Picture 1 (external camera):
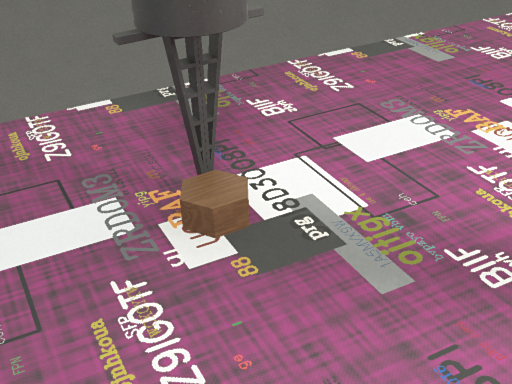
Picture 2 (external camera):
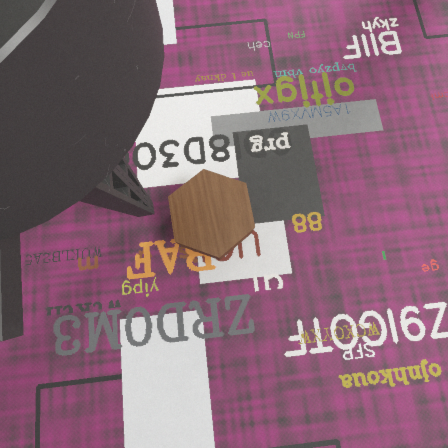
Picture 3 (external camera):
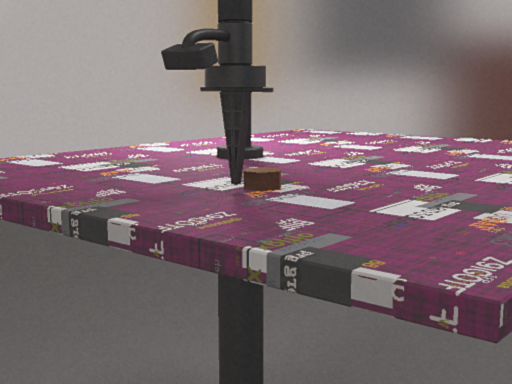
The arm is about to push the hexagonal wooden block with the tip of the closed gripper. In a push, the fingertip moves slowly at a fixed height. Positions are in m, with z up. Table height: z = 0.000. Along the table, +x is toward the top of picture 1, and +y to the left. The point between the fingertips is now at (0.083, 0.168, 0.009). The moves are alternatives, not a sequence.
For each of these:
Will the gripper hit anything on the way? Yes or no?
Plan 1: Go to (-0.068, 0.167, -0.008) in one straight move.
Yes
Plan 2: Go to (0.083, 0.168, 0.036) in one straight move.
No
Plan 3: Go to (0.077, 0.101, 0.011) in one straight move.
No
